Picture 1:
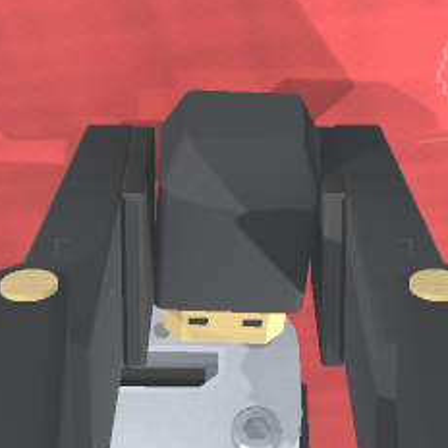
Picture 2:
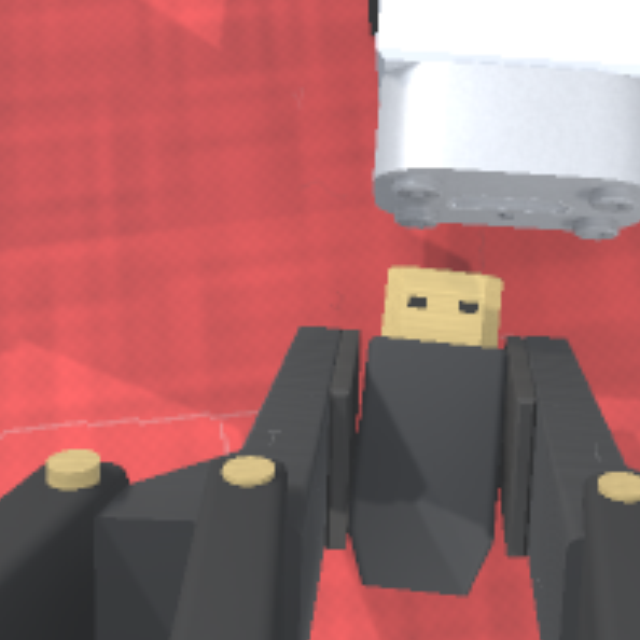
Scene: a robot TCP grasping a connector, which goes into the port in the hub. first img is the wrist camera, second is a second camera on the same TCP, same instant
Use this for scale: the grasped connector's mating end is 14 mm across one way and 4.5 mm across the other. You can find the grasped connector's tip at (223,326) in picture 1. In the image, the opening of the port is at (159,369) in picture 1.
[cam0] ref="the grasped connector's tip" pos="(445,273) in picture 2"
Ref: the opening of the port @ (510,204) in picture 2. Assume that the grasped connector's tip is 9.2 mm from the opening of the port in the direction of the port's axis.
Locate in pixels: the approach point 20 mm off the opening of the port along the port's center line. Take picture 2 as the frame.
(503,365)
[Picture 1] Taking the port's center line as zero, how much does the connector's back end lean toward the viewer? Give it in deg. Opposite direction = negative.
-0.9
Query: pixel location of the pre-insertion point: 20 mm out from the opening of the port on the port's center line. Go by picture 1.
(157,272)
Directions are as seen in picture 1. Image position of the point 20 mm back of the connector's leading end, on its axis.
(233,219)
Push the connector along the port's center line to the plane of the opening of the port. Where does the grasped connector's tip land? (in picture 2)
(449,200)
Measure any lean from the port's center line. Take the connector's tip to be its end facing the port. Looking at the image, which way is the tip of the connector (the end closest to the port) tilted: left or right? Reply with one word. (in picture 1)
left
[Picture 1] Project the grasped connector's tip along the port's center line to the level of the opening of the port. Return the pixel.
(222,369)
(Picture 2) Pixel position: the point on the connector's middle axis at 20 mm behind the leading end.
(429,440)
